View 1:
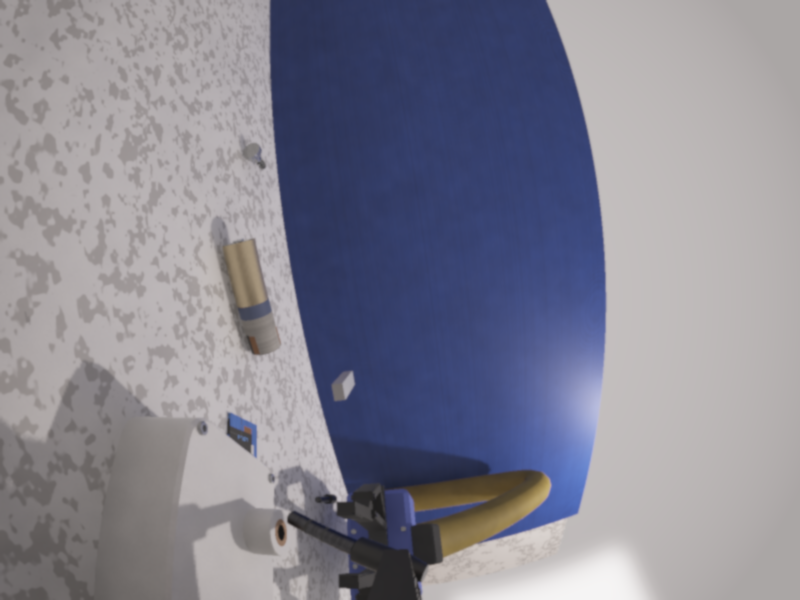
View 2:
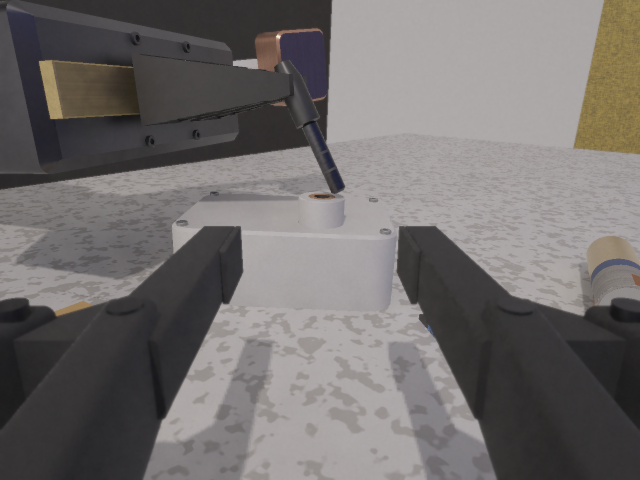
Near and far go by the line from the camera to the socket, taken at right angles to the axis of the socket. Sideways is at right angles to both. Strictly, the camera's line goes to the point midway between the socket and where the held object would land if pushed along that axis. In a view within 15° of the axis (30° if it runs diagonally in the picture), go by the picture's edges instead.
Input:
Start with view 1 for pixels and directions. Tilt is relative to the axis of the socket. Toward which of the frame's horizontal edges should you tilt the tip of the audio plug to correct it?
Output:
Toward the bottom edge
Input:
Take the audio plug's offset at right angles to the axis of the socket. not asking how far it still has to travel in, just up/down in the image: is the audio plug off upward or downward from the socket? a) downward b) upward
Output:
b
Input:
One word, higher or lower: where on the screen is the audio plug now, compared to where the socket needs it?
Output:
higher
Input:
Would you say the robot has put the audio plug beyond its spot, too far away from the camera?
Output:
Yes
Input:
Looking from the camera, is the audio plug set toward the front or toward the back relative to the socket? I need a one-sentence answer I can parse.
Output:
It is set toward the back.
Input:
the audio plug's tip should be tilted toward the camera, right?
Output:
yes
